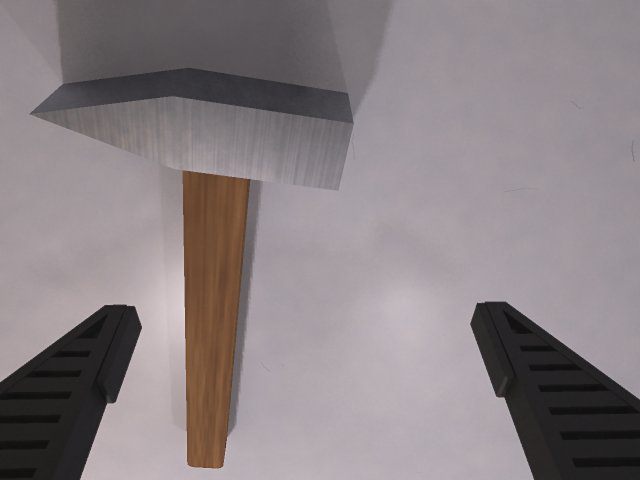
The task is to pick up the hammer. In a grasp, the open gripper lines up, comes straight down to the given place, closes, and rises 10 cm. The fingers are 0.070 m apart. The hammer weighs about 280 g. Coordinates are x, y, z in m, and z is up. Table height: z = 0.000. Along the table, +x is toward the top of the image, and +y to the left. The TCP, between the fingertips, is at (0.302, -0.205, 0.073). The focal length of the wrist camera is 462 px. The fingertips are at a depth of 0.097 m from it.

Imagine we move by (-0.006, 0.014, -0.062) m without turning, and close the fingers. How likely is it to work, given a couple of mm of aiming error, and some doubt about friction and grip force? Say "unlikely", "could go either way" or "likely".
likely

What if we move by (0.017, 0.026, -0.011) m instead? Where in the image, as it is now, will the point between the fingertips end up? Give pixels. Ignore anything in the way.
(178, 218)

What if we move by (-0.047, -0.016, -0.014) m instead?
(364, 384)

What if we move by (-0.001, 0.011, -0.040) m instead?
(266, 210)

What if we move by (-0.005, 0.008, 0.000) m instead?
(272, 331)
